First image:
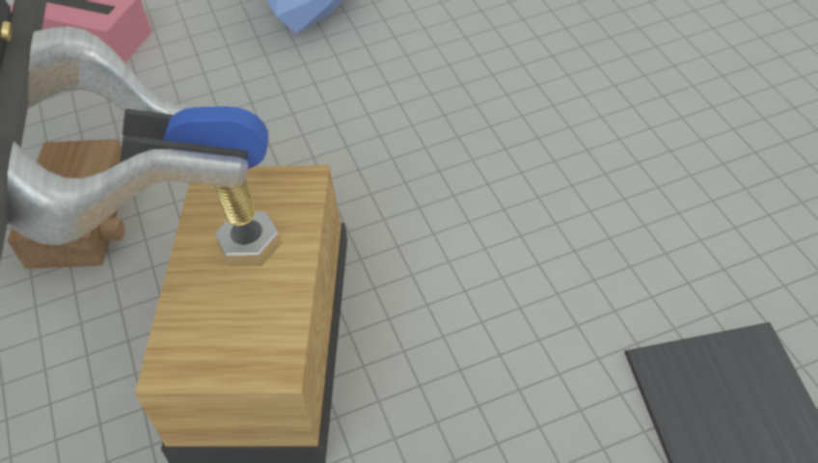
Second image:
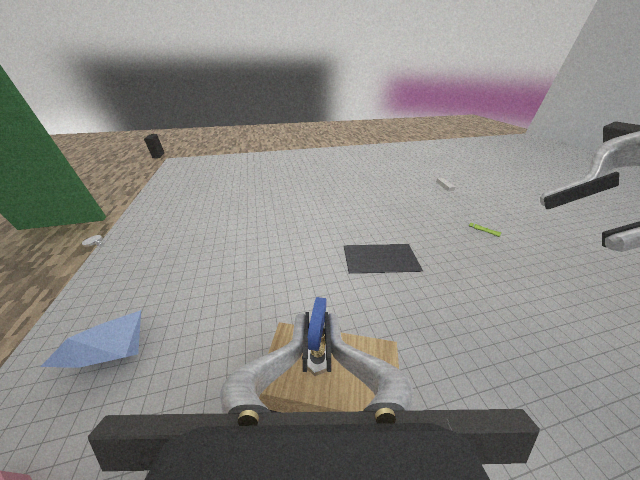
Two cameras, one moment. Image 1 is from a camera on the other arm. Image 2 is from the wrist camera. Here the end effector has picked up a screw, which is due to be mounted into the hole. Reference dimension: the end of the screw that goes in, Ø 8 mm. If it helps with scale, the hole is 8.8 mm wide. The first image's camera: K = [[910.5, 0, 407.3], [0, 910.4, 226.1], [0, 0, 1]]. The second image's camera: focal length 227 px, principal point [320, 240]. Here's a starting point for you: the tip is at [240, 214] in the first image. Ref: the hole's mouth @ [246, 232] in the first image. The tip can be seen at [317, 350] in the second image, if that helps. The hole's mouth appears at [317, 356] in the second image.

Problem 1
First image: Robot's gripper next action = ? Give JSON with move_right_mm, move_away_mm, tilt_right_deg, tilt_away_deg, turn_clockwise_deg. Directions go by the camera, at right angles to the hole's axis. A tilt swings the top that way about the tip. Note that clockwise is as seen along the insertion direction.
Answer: {"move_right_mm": 0.0, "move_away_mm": 0.0, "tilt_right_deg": 0, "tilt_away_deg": 0, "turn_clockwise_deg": 0}
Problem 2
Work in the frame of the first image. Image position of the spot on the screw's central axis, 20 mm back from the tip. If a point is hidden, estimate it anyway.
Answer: [223, 161]
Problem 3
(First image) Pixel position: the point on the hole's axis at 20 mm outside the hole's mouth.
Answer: [229, 180]
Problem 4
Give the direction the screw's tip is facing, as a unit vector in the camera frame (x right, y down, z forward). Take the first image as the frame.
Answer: [0.07, 0.64, 0.76]
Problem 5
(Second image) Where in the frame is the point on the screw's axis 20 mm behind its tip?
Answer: [317, 330]
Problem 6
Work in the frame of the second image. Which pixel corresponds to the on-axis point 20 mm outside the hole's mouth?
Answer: [317, 338]
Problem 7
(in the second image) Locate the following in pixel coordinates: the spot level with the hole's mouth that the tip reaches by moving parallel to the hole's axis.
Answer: [317, 356]
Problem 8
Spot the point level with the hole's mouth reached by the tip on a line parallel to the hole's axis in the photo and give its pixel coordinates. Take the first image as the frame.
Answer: [246, 232]
